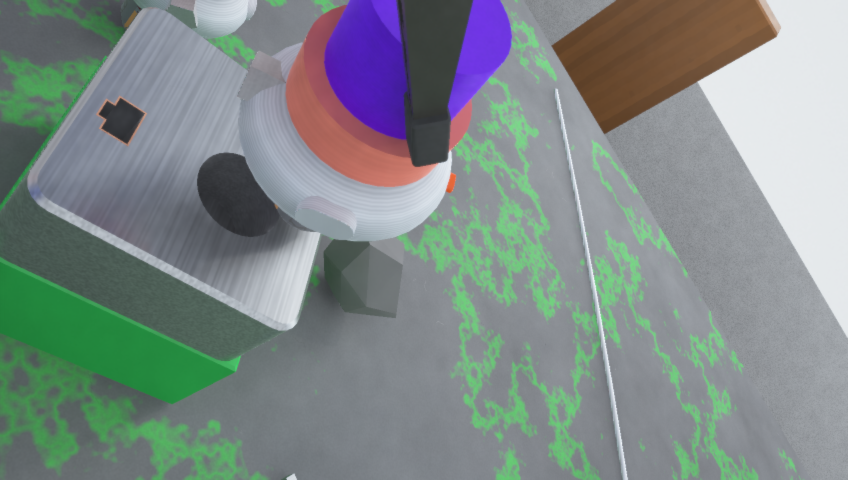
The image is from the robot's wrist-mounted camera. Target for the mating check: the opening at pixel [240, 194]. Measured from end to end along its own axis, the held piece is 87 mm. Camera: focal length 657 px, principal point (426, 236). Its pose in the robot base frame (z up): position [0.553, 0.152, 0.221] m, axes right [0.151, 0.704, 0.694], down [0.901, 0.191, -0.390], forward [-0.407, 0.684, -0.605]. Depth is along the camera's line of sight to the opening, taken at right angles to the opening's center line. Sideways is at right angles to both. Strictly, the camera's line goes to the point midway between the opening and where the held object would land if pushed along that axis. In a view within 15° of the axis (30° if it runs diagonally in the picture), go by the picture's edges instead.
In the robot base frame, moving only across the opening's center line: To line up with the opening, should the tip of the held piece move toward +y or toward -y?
-y
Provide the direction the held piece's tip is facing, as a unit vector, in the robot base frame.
[-0.02, 0.30, -0.95]
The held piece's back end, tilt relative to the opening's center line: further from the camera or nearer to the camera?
nearer
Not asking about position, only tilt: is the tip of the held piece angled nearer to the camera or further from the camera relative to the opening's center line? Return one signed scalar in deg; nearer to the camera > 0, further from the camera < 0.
-14
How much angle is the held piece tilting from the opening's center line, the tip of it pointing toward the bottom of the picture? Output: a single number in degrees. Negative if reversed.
11
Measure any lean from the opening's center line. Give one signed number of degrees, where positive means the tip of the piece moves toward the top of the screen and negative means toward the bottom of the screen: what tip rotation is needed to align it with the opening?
11
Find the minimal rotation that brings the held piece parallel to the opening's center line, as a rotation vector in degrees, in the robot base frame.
[-17, -1, 0]
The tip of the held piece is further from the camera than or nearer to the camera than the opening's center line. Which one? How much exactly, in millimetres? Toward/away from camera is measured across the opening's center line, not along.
further, 14 mm
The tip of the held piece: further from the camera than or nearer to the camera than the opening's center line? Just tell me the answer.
further
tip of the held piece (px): (305, 203)
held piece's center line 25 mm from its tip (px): (333, 162)
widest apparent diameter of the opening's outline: 95 px
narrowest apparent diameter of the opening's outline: 70 px
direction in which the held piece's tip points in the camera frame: [-0.46, 0.41, 0.79]
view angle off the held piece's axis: 33 degrees
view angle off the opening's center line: 42 degrees
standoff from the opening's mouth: 4 mm
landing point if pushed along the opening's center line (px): (297, 209)
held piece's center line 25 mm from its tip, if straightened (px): (357, 165)
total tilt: 17 degrees
